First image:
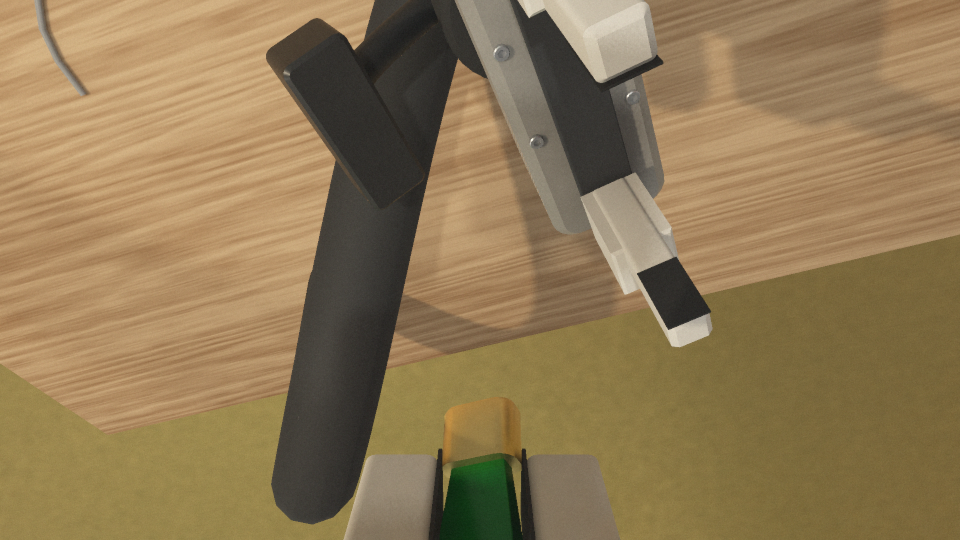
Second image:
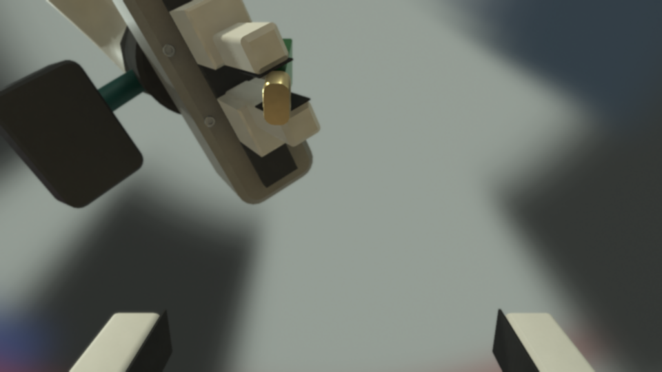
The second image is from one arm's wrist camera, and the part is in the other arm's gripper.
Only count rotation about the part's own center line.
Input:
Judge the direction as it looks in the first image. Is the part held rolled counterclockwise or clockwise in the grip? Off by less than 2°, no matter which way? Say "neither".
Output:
counterclockwise

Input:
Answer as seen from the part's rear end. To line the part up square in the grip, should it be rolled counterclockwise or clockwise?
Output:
clockwise

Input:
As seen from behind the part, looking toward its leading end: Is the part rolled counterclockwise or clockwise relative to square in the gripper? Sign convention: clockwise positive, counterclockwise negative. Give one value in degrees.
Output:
-24

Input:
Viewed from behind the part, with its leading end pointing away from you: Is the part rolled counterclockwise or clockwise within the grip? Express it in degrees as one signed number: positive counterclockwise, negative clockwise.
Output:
24
